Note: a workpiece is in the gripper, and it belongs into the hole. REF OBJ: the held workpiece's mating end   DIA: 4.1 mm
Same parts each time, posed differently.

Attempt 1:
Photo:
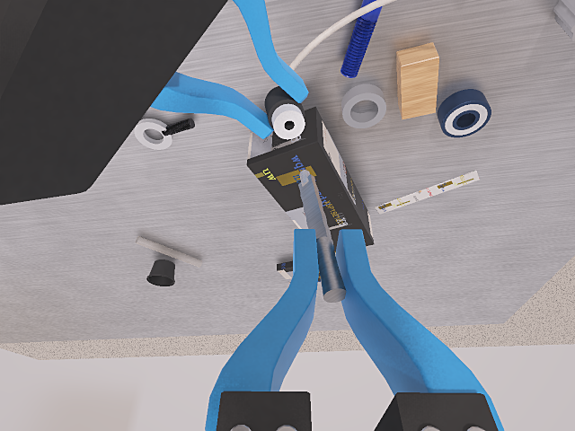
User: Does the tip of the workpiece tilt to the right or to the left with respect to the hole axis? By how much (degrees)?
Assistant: right, 2 degrees
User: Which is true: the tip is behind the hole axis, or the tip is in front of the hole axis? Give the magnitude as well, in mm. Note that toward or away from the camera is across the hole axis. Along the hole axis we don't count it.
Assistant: behind, 5.8 mm
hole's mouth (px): (289, 125)

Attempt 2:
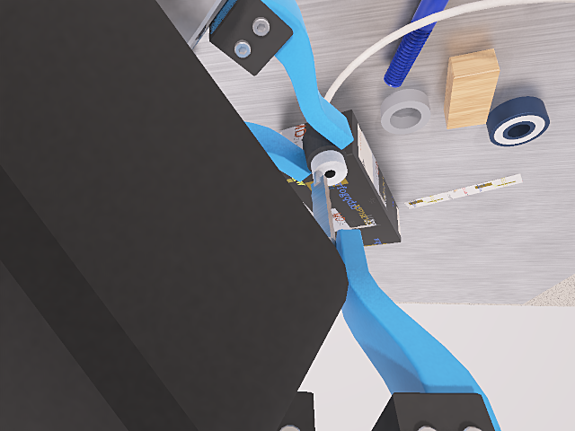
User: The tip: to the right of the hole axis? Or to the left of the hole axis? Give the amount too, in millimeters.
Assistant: left, 4.7 mm
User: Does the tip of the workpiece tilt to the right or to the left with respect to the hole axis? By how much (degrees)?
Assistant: right, 3 degrees
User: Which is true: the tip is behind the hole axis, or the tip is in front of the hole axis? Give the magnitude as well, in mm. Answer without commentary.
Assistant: in front, 3.3 mm
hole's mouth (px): (330, 174)

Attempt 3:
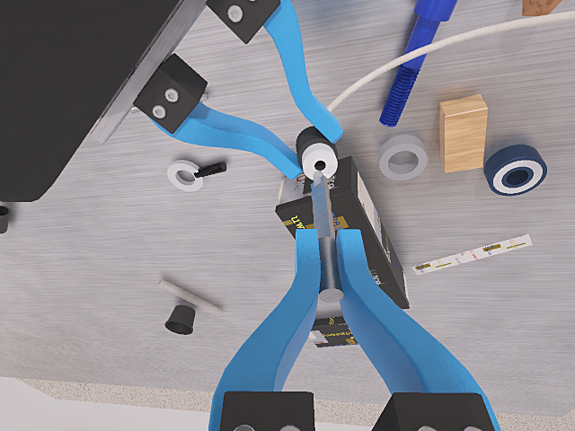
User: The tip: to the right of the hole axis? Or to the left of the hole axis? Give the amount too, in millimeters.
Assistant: left, 1.6 mm
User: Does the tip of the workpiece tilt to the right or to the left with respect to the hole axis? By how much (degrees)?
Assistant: right, 5 degrees
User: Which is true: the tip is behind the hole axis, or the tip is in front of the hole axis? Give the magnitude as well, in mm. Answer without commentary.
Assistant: behind, 1.2 mm
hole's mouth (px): (320, 165)
